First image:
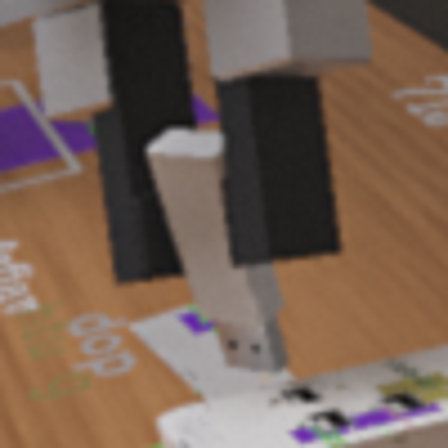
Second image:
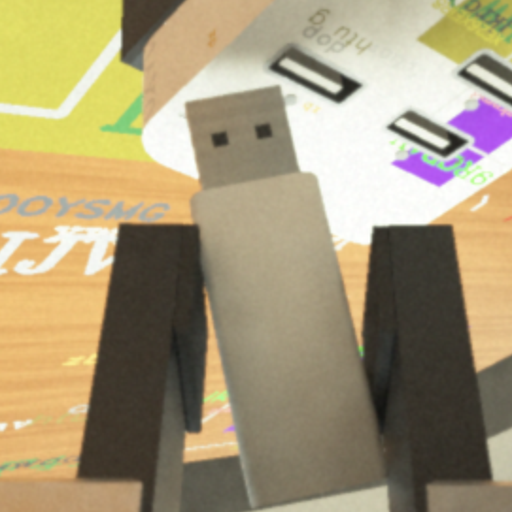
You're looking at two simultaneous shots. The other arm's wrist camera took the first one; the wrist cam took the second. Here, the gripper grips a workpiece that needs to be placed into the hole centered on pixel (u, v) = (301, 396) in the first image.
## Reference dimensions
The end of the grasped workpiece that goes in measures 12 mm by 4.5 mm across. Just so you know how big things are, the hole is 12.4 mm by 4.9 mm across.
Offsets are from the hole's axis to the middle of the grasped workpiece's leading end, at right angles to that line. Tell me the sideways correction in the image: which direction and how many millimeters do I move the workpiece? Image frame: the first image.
Right, 6.8 mm
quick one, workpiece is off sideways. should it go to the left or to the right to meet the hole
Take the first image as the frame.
to the right
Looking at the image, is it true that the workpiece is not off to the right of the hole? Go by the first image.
Yes
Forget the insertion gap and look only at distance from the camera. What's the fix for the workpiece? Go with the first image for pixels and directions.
Move it toward the camera.
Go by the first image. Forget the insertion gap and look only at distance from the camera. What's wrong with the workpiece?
Too far from the camera.
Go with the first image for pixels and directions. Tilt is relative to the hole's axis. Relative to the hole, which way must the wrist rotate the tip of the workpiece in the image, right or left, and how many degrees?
Left, 5 degrees
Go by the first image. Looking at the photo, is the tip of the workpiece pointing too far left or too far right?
It's pointing too far right.
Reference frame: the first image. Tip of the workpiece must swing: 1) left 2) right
1
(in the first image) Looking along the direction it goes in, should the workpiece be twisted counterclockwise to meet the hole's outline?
No.
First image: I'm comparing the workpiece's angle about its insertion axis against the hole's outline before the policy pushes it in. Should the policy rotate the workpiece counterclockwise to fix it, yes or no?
No.
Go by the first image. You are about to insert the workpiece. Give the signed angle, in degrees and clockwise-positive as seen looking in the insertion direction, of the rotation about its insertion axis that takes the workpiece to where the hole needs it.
+39°
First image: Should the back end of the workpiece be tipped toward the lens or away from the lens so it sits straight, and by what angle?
Away from the lens, 20°
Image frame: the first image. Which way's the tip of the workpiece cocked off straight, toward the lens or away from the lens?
Away
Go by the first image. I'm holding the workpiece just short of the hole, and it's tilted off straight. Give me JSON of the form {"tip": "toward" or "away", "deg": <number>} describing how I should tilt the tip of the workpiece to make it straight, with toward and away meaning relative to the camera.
{"tip": "toward", "deg": 20}
